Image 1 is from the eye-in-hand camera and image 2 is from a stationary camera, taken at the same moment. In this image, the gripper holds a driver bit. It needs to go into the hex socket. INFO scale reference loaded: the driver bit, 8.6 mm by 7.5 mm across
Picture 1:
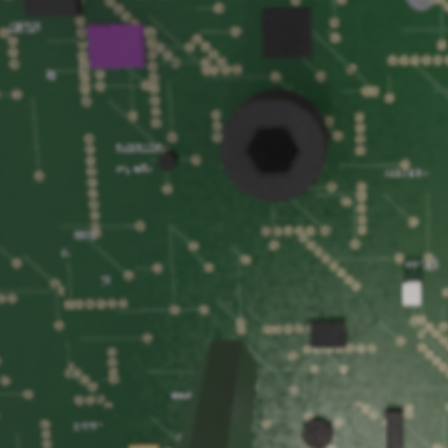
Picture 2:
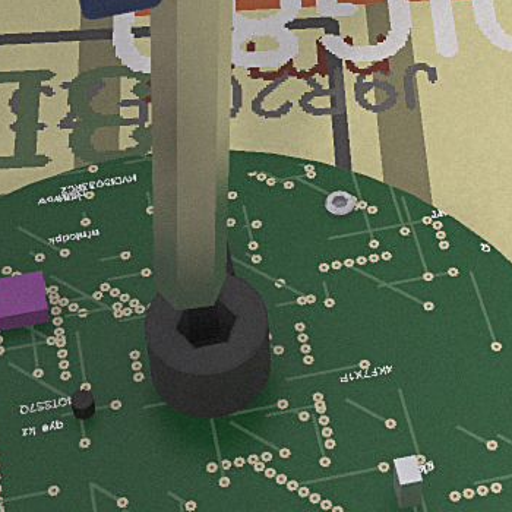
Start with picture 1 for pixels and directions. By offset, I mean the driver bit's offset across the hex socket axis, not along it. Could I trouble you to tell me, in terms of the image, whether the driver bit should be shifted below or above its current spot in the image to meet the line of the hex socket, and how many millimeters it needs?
Above, 23.0 mm
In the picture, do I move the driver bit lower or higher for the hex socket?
Move it higher in the picture.
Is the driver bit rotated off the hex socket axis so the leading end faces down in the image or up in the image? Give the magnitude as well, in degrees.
Down, 2°
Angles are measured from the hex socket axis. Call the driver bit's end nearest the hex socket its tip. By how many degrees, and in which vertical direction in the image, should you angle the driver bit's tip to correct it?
2° up
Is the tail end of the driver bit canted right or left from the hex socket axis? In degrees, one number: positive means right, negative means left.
4
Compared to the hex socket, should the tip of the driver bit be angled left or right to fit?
Right.
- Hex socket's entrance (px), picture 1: (272, 151)
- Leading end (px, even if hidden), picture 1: (227, 364)
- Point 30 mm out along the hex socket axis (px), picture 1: (253, 190)
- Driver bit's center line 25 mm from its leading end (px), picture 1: (217, 425)
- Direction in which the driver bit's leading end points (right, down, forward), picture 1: [-0.11, -0.23, 0.97]
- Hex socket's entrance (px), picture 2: (206, 320)
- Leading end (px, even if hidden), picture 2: (190, 285)
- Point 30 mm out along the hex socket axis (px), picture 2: (192, 186)
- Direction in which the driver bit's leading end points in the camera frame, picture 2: [-0.03, 0.75, 0.66]
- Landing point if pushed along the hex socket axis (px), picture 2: (209, 465)
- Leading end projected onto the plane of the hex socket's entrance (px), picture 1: (256, 284)
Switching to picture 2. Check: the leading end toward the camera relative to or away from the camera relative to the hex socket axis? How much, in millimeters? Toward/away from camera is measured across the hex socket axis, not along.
Toward, 23.2 mm
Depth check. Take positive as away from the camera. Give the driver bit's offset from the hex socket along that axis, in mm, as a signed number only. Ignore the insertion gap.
-23.2
